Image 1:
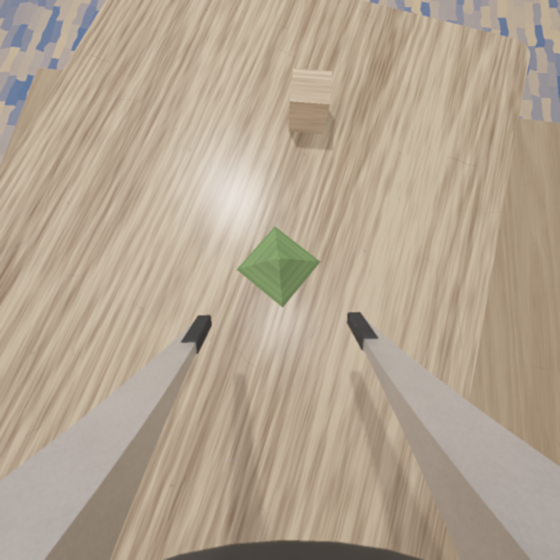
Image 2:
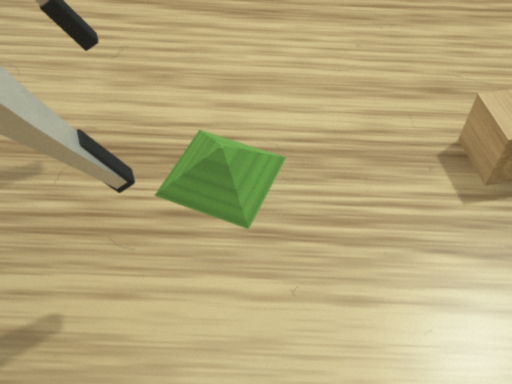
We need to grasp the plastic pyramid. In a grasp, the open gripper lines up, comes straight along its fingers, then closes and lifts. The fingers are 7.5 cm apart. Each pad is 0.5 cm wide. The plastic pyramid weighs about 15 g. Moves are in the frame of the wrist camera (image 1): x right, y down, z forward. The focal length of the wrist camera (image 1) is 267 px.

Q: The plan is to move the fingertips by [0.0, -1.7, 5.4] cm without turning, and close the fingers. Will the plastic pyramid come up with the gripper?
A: No.

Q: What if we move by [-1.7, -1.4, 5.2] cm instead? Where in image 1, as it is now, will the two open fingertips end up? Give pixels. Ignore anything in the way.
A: [206, 291] and [306, 289]
